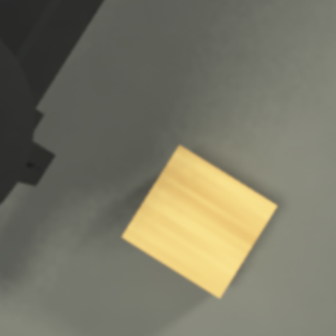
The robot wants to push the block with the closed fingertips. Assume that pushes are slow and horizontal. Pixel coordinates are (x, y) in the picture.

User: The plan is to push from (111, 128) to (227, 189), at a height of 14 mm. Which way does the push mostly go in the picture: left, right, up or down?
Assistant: right

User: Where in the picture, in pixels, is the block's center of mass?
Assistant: (201, 222)

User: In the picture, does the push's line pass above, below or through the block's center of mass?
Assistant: Above it

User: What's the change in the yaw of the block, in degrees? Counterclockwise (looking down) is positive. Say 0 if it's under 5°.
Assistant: -35
